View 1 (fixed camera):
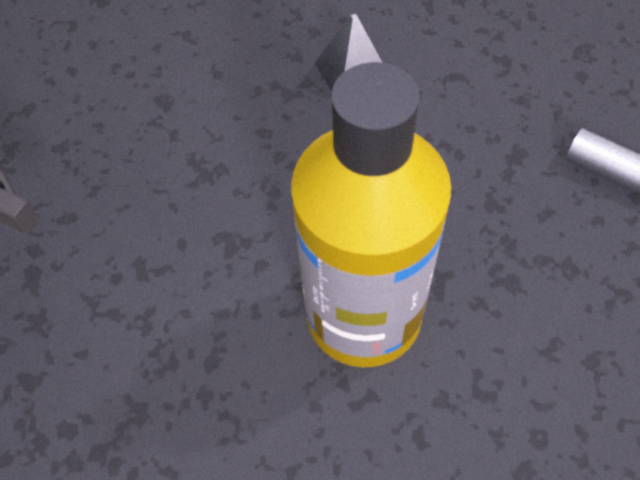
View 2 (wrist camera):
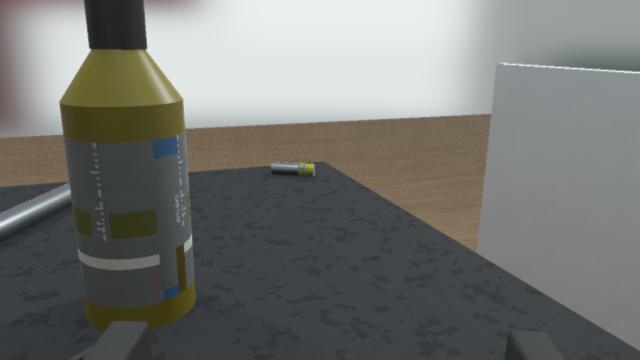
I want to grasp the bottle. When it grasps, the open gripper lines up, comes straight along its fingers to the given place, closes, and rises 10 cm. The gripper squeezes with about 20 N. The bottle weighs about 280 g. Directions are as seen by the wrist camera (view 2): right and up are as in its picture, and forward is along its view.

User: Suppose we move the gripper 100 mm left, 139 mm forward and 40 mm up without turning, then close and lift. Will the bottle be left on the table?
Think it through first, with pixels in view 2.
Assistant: Open fingertips: (55, 189) and (226, 192)
Their height above the table: 71 mm
Way in: clear.
The fingers overlap it by 27 mm from their tips.
Width at the pads: 59 mm
Once gripped, the pads press on it about 10° from head-on.
Weight: about 280 g
Center of mass: (132, 189)
The pads can hold that.
Answer: No
